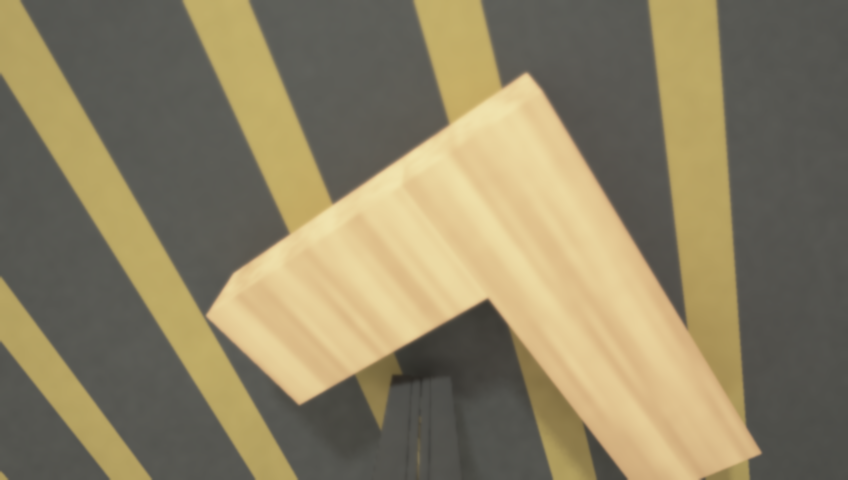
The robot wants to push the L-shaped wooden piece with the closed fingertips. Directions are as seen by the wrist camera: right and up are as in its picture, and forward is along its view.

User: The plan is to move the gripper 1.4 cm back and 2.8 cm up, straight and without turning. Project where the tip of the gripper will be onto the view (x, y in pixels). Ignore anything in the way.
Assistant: [418, 267]

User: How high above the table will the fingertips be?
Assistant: 0.6 cm

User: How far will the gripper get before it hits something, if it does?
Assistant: About 1.2 cm
